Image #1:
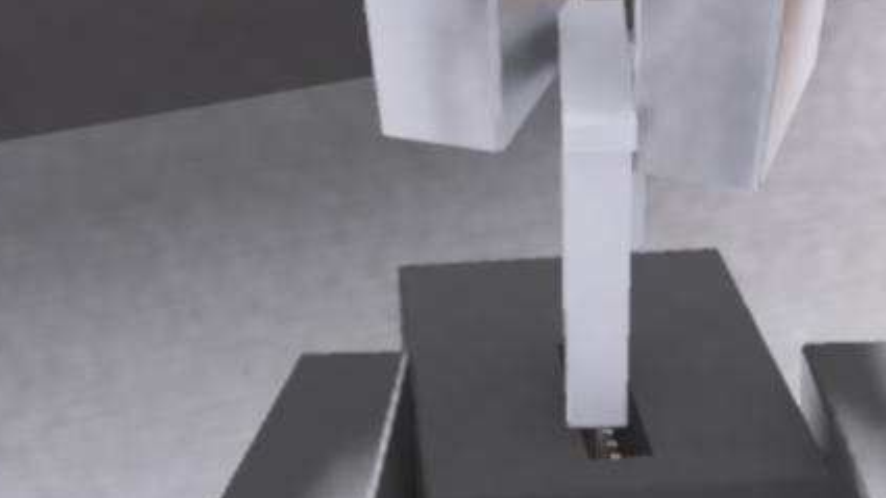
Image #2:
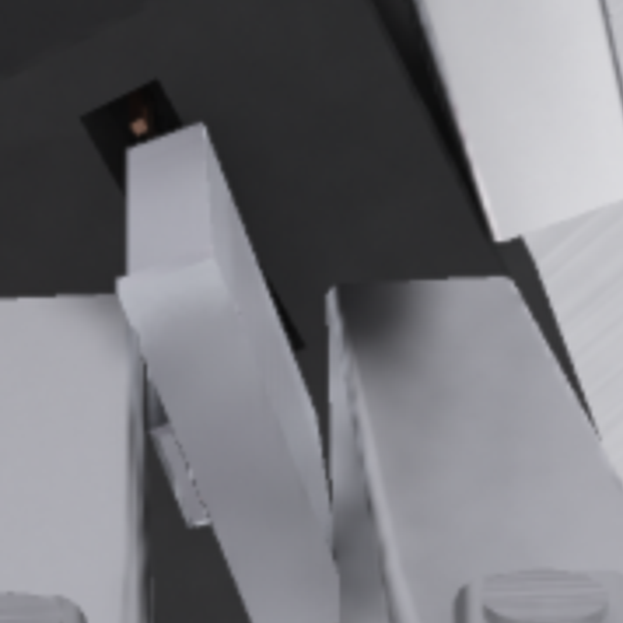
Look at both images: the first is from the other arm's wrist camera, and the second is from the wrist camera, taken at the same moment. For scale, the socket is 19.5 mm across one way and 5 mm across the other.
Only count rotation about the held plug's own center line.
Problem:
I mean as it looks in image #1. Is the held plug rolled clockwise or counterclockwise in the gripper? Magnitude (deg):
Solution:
18° counterclockwise
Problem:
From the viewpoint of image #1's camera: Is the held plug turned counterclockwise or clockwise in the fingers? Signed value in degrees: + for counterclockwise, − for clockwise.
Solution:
18
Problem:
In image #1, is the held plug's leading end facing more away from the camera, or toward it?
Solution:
Away
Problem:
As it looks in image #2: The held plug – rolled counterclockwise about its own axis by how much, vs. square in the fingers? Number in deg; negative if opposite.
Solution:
18
